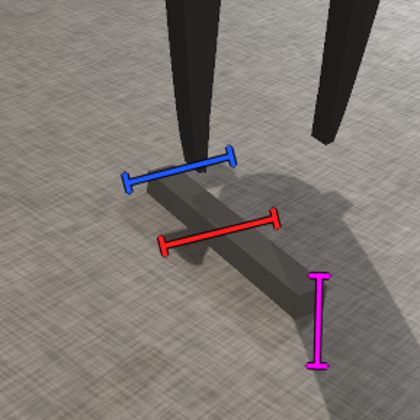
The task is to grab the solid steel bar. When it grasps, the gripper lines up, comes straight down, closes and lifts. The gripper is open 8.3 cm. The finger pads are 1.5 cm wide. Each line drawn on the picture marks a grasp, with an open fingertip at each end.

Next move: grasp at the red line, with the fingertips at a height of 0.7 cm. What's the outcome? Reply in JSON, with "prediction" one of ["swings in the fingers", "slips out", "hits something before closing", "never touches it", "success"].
{"prediction": "success"}
